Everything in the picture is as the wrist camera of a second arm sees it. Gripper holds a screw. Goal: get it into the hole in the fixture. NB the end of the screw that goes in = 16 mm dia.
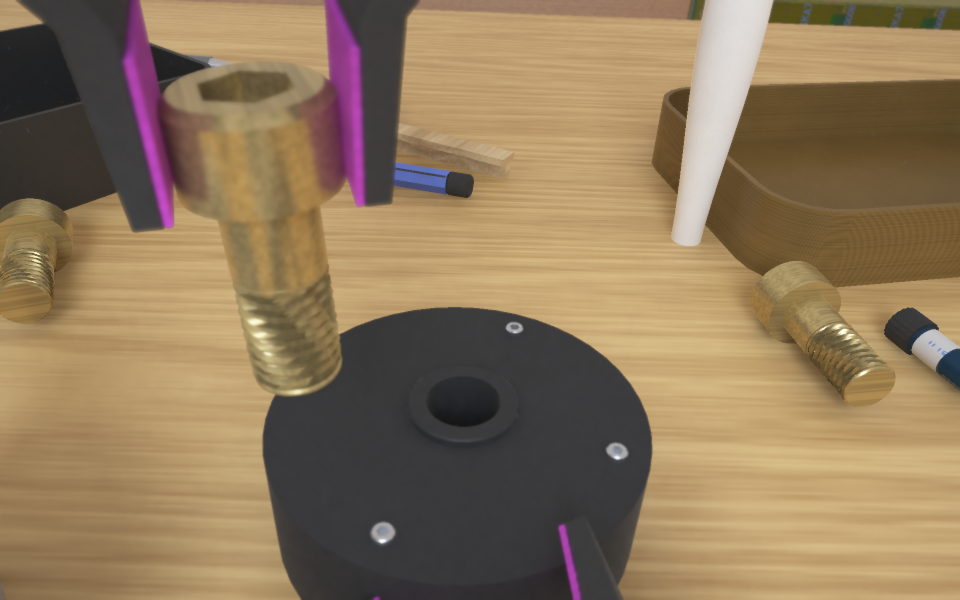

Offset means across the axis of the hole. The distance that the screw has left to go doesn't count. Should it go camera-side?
No.
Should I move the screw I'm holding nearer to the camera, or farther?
I should move it farther.
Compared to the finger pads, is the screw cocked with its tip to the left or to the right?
Right
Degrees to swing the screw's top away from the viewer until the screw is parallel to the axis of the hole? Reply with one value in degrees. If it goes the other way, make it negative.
+0.6
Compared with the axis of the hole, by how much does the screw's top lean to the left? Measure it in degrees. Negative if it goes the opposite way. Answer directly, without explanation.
+2.4
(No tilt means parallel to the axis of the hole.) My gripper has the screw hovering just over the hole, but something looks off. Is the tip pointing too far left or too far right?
Too far right.
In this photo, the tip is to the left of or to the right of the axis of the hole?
Left
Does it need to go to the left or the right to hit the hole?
right
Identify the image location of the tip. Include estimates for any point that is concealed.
[298, 368]
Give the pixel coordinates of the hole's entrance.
[463, 400]
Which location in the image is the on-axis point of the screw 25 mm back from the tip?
[276, 249]
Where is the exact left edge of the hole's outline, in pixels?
[426, 402]
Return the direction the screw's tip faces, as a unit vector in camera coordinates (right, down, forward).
[0.00, 0.82, 0.58]
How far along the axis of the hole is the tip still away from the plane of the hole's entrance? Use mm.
32 mm
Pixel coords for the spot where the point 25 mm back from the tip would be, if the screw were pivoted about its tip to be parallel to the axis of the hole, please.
[283, 248]
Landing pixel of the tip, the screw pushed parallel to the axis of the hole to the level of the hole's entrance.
[314, 488]
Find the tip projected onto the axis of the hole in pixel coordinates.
[467, 289]
